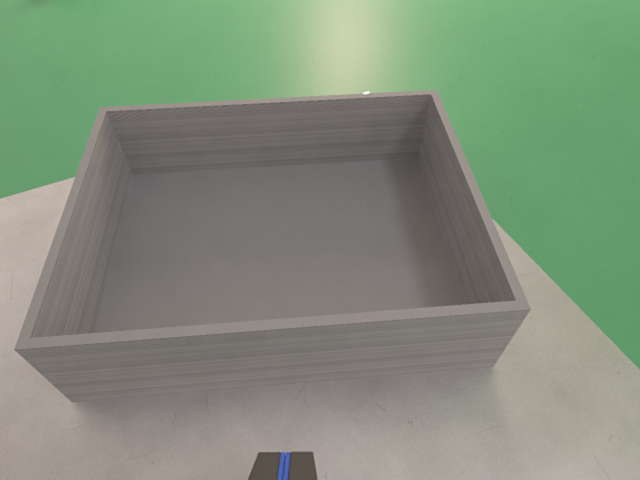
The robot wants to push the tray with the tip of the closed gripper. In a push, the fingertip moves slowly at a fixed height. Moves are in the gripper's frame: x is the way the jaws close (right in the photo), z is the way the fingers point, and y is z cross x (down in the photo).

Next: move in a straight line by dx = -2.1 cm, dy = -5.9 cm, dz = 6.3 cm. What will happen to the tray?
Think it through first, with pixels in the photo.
The push goes from [285, 467] to [242, 240].
In the photo, it goes mostly up.
The center of mass is at [279, 235]. Projected to the push's height, it's at [275, 196].
The push's line passes left of the center of mass.
Pushing up, left of the center of mass, turns it clockwise.
Answer: It slides, and turns clockwise by about 10° (seen from above).
